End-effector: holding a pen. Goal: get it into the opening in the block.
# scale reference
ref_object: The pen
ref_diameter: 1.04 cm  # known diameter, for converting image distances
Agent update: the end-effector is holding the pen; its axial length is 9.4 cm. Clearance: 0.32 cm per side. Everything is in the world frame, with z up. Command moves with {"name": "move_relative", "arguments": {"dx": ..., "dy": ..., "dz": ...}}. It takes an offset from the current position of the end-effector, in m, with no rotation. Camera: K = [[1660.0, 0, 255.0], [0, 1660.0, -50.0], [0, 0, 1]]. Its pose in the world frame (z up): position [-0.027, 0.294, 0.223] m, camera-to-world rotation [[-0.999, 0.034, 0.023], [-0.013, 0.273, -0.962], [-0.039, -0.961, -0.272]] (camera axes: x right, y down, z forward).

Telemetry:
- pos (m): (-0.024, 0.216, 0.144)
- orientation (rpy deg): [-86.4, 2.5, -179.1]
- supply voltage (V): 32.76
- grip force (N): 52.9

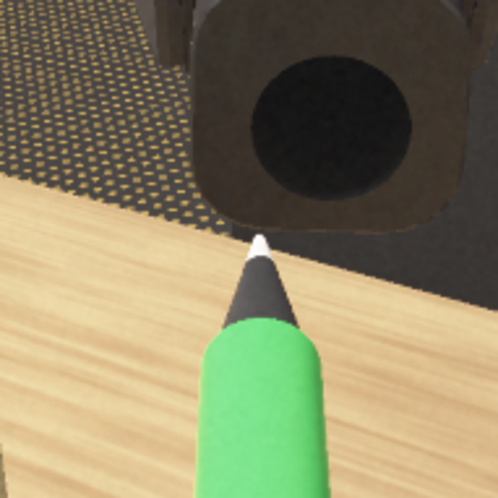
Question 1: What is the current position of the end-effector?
(-0.024, 0.216, 0.144)
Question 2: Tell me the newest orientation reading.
[-86.4, 2.5, -179.1]
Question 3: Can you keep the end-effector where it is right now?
{"name": "move_relative", "arguments": {"dx": 0.000, "dy": 0.000, "dz": 0.000}}
